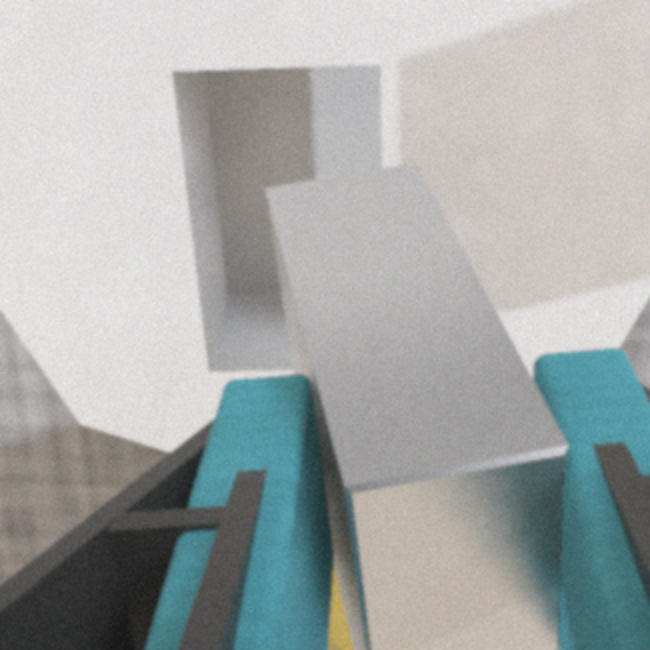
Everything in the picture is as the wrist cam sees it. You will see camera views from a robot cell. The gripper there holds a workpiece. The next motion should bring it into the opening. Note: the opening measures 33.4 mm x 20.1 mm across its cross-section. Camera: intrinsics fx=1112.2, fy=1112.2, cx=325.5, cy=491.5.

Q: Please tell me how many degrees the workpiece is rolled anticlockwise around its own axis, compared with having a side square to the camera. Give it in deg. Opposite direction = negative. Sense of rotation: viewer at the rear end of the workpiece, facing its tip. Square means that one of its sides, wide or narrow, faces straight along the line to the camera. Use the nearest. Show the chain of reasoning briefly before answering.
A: Across its tip, its midline runs from x=285, y=318 to x=423, y=294
Square to the camera, that would run from x=288, y=330 to x=421, y=282
So it's rolled about 11° clockwise
=> -11
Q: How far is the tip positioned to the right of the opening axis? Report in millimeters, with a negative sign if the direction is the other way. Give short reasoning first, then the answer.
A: Tip at x=354, y=306, opening at x=286, y=231
Gap along the axis ≈ 15.5 mm
Pushed straight in, it lands at x=357, y=238
Its miss has a component of 71.1 px to the right
Scale that way ≈ 9.52 px/mm
Offset = 71.1 / 9.52 = 7.5 mm
=> 7.5
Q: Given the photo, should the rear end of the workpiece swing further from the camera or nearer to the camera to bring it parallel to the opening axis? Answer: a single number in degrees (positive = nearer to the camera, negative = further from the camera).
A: 2
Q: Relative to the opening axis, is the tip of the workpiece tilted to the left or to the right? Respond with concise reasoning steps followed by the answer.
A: Tip at x=354, y=306
30 mm back along its center line: x=425, y=510
If it were straight, that would be at x=346, y=496
The difference has a component of 81.2 px to the right
At about 13.73 px/mm, that's 81.2 / 13.73 = 5.9 mm
Its rear end leans asin(5.9 / 30) = 11° that way, so its tip points to the left
=> left
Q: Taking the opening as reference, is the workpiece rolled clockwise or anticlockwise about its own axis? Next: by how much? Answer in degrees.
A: 4° anticlockwise
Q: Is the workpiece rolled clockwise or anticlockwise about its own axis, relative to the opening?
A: anticlockwise
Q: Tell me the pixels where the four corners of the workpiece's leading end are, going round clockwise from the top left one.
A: x=264, y=186, x=415, y=160, x=430, y=407, x=302, y=431
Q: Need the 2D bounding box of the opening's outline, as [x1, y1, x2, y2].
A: [171, 64, 384, 372]
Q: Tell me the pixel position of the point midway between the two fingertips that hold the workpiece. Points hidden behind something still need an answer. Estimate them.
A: x=428, y=463
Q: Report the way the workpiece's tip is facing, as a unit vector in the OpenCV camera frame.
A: [-0.15, -0.63, 0.76]
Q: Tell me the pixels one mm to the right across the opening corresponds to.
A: 9.5
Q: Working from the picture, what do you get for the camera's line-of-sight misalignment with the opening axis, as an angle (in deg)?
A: 24
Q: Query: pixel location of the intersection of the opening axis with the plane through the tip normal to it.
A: x=275, y=298
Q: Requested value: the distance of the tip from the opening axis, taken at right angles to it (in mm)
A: 7.5
